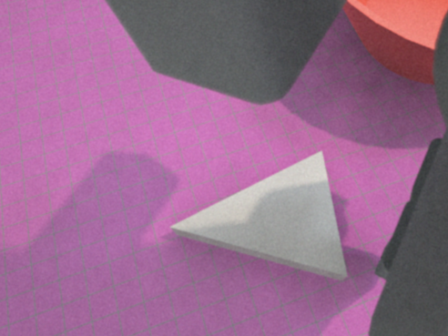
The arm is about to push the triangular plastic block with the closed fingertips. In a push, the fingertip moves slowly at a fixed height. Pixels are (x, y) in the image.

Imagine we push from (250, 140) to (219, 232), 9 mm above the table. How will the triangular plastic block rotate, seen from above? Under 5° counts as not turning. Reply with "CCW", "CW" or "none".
CCW
